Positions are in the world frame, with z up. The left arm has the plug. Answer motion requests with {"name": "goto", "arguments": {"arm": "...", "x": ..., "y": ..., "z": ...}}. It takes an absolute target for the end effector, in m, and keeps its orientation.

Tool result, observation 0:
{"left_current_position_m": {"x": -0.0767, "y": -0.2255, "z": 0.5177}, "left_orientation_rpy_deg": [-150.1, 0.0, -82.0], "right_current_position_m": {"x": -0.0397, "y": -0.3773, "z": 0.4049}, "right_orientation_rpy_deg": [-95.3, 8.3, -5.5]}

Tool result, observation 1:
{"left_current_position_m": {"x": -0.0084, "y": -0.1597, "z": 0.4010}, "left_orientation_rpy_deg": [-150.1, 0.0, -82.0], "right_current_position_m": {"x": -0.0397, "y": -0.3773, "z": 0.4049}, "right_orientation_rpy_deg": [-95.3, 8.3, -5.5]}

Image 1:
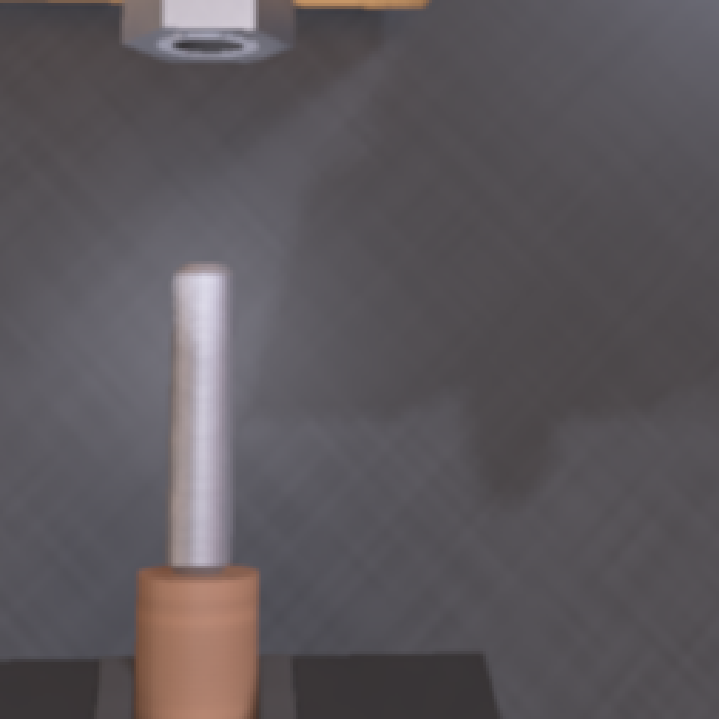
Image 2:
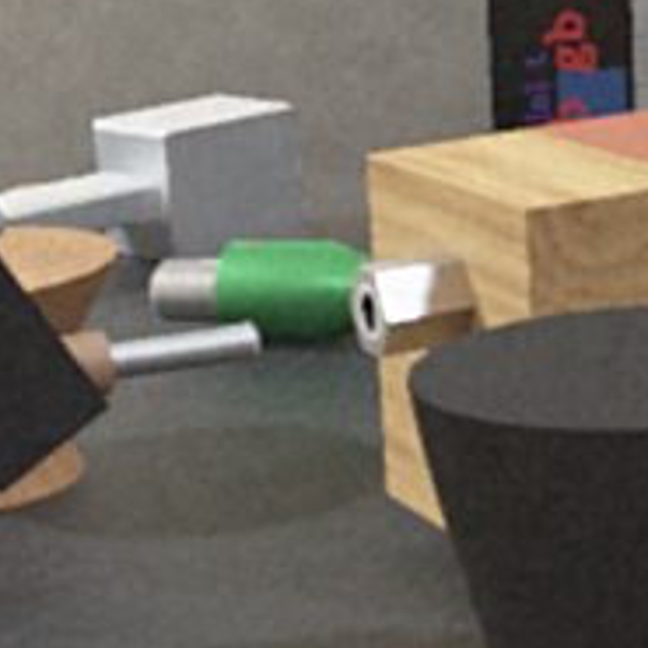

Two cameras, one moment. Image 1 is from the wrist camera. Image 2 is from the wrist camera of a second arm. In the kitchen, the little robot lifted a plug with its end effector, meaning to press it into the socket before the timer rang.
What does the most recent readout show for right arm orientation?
[-95.3, 8.3, -5.5]

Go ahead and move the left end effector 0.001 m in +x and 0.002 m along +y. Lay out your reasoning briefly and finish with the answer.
Now at {"x": -0.0084, "y": -0.1597, "z": 0.4010}
Move by {"x": 0.0010, "y": 0.0020, "z": 0.0000}
x: -0.0084 + 0.0010 = -0.0074
y: -0.1597 + 0.0020 = -0.1577
z: 0.4010 + 0.0000 = 0.4010
Answer: {"name": "goto", "arguments": {"arm": "left", "x": -0.0074, "y": -0.1577, "z": 0.4010}}
